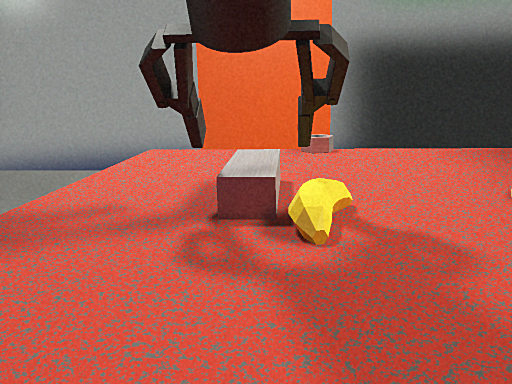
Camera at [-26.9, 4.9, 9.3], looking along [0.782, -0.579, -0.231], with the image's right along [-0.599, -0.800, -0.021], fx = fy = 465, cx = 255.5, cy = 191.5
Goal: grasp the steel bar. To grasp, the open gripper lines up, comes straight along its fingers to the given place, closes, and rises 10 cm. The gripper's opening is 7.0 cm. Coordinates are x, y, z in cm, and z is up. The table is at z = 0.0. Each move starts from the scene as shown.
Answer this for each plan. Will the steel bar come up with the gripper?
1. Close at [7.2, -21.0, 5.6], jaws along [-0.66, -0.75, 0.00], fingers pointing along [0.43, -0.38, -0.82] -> No.
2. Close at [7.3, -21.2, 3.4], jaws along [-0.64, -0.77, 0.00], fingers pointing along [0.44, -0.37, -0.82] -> No.
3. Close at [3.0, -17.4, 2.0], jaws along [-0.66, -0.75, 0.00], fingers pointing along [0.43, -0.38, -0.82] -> Yes.
